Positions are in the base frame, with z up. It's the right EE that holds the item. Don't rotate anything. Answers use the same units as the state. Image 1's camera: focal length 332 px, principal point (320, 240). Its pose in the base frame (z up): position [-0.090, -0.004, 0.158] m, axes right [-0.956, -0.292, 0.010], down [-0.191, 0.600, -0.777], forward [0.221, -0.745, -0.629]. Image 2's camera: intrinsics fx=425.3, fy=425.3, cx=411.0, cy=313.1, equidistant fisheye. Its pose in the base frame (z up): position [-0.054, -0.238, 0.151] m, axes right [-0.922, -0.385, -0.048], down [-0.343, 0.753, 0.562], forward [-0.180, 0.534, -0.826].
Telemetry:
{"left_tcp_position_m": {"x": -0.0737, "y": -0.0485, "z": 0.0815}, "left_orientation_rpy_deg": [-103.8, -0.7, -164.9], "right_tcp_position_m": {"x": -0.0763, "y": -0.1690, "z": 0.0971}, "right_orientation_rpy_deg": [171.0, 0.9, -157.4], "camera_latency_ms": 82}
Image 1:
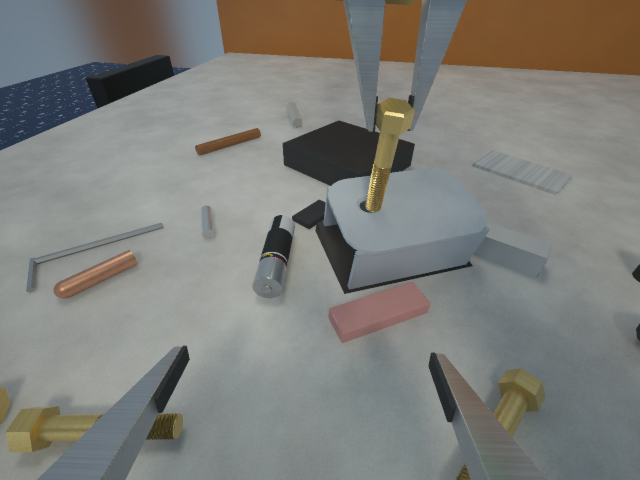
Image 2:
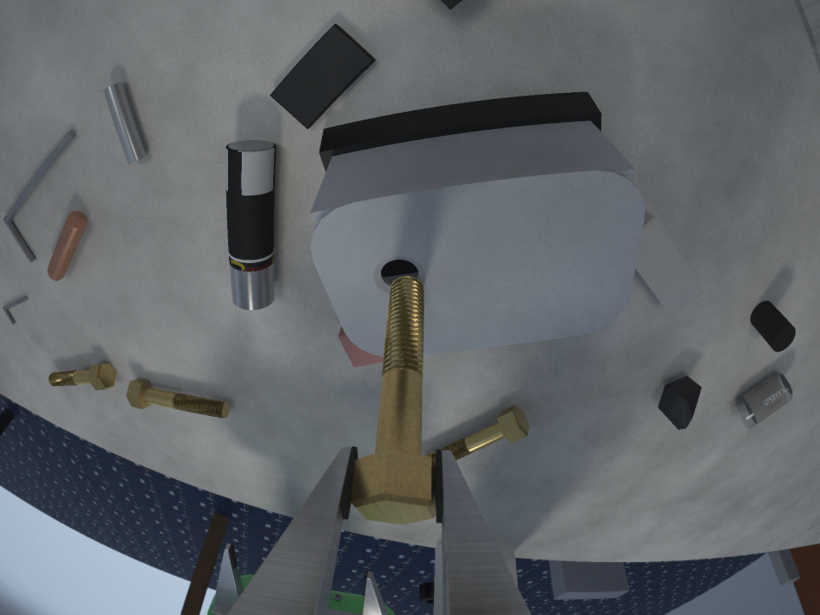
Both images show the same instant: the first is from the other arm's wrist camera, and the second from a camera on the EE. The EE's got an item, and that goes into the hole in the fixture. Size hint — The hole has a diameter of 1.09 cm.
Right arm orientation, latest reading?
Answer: [171.0, 0.9, -157.4]
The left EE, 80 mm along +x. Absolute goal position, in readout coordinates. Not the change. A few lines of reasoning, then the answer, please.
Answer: Now at {"x": -0.0737, "y": -0.0485, "z": 0.0815}
Move by {"x": 0.0800, "y": 0.0000, "z": 0.0000}
x: -0.0737 + 0.0800 = 0.0063
y: -0.0485 + 0.0000 = -0.0485
z: 0.0815 + 0.0000 = 0.0815
=> {"x": 0.0063, "y": -0.0485, "z": 0.0815}
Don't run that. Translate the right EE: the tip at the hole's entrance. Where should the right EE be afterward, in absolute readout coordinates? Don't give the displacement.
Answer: {"x": -0.0730, "y": -0.1711, "z": 0.0966}
